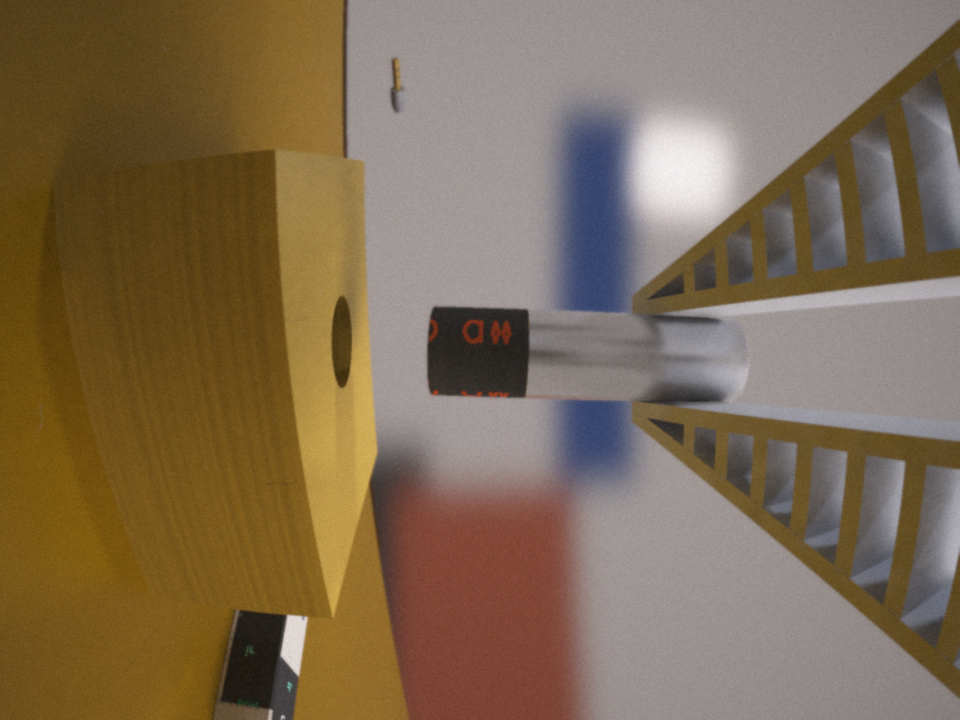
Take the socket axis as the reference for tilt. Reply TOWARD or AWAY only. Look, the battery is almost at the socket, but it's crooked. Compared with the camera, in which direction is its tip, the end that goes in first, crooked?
AWAY
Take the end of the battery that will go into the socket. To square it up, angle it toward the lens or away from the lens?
Toward the lens
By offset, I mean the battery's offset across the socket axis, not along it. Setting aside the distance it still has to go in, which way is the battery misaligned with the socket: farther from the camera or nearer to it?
Farther
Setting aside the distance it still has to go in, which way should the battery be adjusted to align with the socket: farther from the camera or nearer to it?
Nearer
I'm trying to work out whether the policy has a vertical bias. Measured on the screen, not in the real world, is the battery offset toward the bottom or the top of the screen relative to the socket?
Bottom
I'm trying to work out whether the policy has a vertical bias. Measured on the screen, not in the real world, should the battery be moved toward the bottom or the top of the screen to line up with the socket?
Top
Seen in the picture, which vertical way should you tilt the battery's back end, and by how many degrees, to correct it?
Up, 2°
